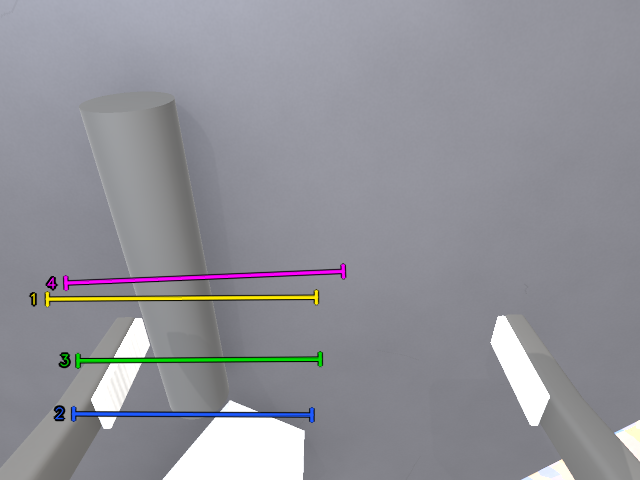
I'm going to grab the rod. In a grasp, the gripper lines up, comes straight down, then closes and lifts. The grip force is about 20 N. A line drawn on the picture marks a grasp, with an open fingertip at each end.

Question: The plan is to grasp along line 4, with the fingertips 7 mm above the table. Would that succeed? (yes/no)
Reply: yes
